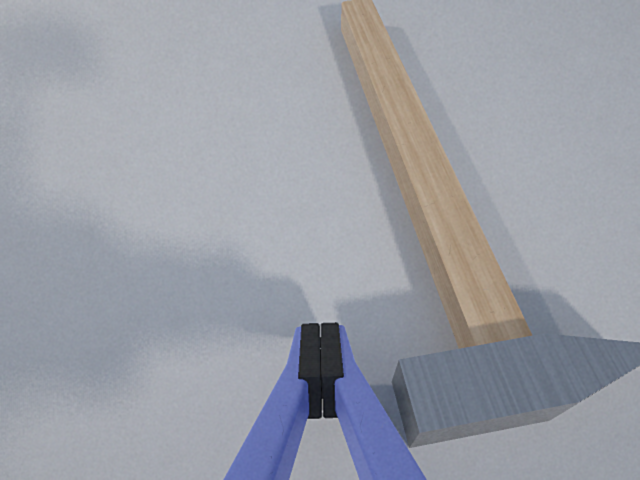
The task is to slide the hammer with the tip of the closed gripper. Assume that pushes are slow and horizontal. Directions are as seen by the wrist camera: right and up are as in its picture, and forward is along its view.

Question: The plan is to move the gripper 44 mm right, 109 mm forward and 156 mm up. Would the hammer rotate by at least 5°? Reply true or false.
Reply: true

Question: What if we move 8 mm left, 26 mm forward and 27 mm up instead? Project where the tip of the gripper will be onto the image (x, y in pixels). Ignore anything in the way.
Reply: (302, 264)

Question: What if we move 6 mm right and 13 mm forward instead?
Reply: (335, 333)
